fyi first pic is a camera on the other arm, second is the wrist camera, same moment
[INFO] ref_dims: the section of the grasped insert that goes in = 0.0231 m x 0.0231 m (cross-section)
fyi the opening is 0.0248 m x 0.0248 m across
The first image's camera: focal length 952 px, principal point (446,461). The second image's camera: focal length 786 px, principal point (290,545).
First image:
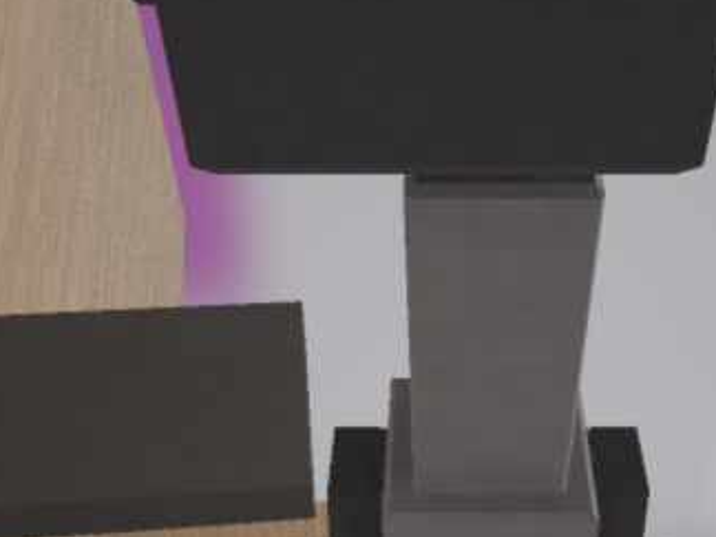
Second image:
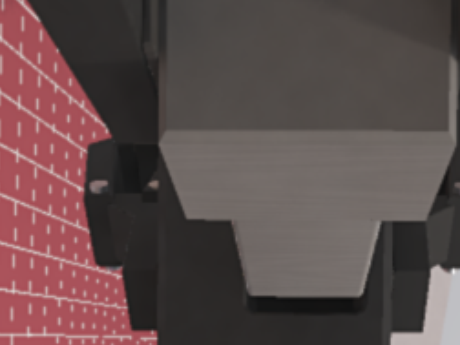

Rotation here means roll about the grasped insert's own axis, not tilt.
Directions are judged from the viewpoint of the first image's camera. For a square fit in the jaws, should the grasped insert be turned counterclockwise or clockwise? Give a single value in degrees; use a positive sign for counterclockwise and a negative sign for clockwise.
0

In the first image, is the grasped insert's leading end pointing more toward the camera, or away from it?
toward
